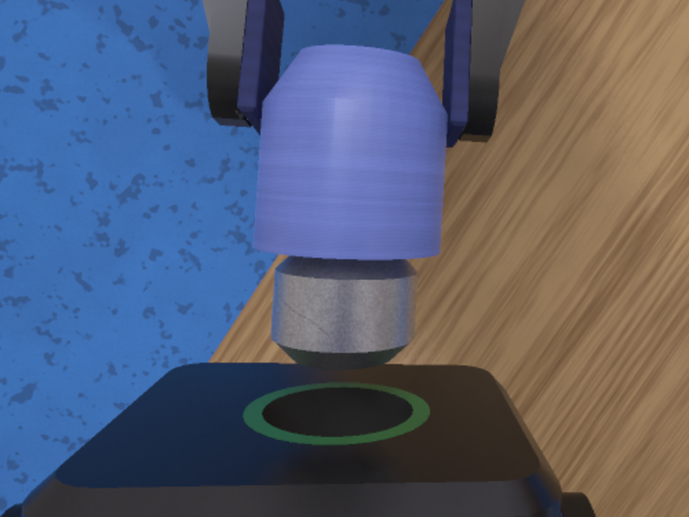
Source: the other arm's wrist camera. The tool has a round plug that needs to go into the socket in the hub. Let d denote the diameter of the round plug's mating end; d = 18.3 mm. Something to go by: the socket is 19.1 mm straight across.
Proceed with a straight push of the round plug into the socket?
Yes. It's lined up and straight, so slide it straight in.
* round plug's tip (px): [342, 356]
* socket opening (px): [339, 409]
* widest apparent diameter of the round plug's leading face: 100 px
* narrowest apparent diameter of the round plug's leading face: 25 px
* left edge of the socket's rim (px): [262, 410]
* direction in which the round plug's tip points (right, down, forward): [-0.05, 1.00, -0.04]
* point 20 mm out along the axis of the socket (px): [348, 255]
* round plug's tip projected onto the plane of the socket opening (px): [339, 409]
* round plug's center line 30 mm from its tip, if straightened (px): [356, 127]
